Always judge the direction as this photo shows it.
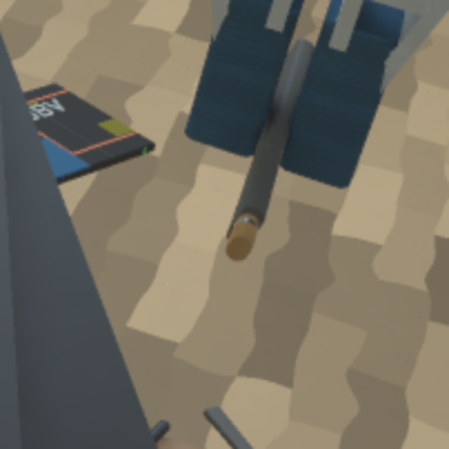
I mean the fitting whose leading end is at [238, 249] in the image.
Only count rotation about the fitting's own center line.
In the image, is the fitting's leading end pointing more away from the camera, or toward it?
toward
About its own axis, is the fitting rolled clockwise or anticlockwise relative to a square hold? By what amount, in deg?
13° clockwise
